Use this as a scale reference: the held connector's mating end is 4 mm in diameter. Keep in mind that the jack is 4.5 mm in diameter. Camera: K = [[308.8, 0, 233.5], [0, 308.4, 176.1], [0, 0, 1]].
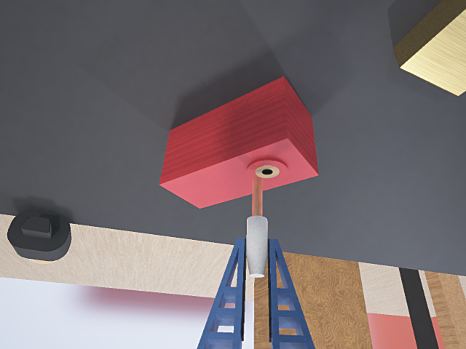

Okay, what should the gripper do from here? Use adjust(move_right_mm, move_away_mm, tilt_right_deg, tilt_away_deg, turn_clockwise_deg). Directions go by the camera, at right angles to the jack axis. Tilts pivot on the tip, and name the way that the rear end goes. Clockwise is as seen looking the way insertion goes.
adjust(4.0, -0.8, 0, 0, 0)
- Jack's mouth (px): (267, 171)
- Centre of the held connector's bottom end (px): (257, 178)
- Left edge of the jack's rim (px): (261, 171)
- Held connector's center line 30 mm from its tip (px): (257, 251)
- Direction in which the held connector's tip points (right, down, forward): [0.04, -0.85, 0.52]
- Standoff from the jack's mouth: 2.8 mm
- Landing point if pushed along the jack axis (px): (257, 173)
